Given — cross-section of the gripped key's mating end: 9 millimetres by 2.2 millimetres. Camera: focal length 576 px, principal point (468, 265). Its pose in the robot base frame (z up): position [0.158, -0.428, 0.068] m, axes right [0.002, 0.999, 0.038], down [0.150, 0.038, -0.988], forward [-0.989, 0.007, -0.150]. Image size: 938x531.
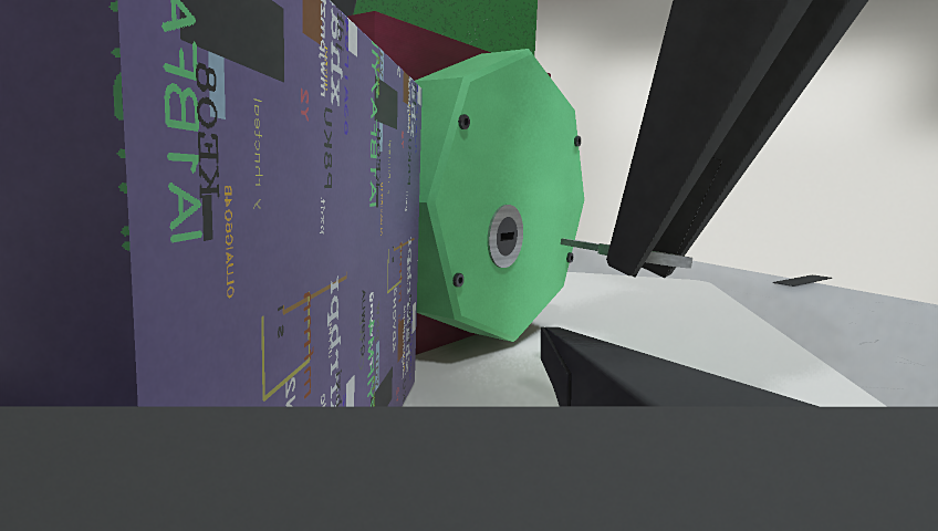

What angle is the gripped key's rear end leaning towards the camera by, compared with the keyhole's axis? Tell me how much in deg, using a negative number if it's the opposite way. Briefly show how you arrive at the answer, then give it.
If it were straight, the gripped key would be seen about 64° from end-on
It's seen about 44° from end-on
Its rear end leans 64 - 44 = 20° closer to the camera, so its tip points farther from the camera
=> +20
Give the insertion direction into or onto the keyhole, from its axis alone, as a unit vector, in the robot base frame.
[-0.59, -0.81, 0.00]
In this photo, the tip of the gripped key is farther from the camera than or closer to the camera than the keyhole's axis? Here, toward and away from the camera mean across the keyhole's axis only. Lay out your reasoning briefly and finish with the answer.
Tip at (564, 241), keyhole at (507, 236)
Gap along the axis ≈ 24.5 mm
Pushed straight in, it lands at (505, 235)
Its miss has a component of 2.0 px closer to the camera
Scale that way ≈ 1.39 px/mm
Offset = 2.0 / 1.39 = 1.4 mm
=> Closer
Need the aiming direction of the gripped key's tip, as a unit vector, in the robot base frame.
[-0.83, -0.55, 0.01]
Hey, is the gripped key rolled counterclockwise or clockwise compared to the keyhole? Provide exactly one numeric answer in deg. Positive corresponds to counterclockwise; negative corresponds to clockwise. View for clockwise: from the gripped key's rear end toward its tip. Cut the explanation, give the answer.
-7
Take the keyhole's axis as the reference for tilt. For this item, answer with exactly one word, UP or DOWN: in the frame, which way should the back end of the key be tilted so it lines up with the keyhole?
UP
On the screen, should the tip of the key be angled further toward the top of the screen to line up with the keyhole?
No
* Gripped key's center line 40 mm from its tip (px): (656, 257)
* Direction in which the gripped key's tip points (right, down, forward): [-0.55, -0.15, 0.82]
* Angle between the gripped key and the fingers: 76°
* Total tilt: 21°
